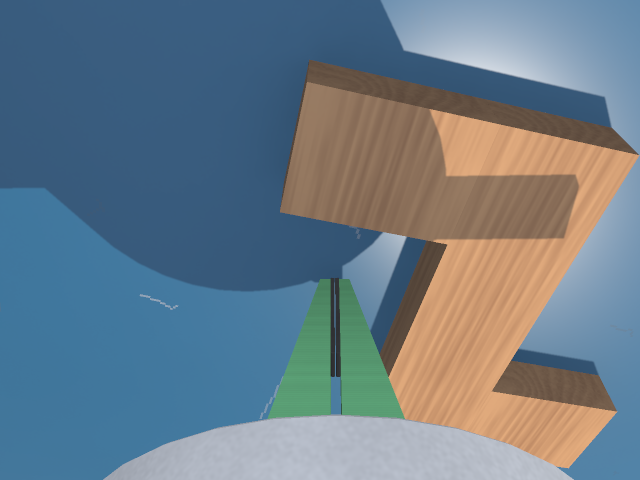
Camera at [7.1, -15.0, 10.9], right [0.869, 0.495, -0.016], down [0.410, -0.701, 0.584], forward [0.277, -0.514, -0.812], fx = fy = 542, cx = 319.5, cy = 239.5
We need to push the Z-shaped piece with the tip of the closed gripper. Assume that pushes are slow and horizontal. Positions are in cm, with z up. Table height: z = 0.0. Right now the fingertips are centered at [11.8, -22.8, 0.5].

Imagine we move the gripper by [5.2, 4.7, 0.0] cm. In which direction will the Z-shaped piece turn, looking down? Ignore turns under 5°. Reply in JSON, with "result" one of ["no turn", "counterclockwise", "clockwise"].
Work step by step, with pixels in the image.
The push goes from [334, 289] to [622, 244].
In the image, it goes mostly right.
The center of mass is at [466, 307]. Projected to the push's height, it's at [465, 302].
The push's line passes above the center of mass.
Pushing right, above the center of mass, turns it clockwise.
Answer: {"result": "clockwise"}

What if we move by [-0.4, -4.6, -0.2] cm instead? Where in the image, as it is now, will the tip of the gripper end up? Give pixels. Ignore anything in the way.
[244, 380]
